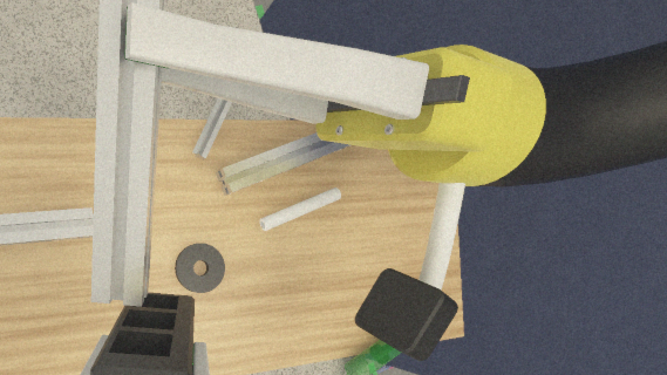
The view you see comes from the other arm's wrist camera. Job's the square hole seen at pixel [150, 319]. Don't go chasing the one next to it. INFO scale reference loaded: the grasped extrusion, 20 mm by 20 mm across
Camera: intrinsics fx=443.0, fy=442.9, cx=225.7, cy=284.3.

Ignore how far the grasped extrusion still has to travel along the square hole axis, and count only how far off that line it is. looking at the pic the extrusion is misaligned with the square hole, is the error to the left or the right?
to the left
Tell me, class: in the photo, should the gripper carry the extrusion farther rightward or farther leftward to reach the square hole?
It should carry it farther rightward.
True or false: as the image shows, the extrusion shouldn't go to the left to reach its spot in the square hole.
True
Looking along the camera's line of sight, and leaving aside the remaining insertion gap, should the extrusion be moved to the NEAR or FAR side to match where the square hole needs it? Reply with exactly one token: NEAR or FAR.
NEAR
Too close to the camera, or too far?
Too far.
